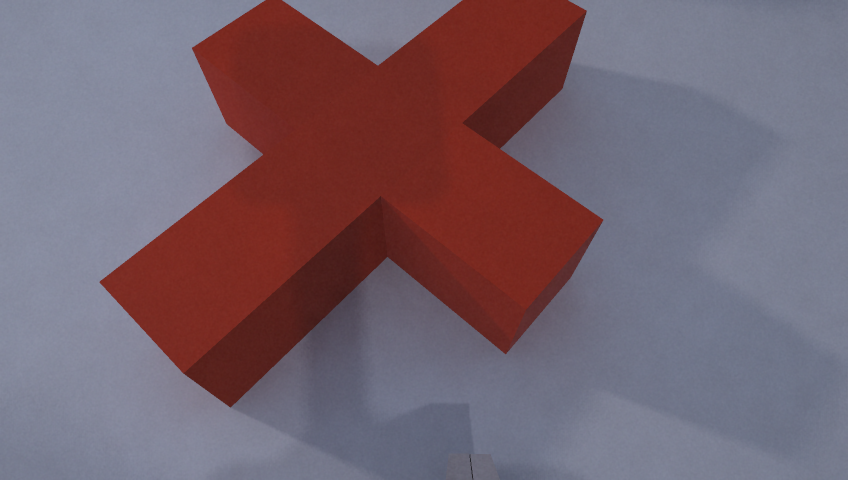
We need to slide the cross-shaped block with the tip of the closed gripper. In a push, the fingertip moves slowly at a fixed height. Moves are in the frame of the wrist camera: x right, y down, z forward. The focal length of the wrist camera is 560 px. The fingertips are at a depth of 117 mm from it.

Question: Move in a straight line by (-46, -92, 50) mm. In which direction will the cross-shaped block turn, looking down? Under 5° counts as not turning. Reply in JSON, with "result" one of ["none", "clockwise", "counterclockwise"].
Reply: {"result": "clockwise"}

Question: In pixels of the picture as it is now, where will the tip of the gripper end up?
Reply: (301, 89)

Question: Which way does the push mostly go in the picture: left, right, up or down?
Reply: up
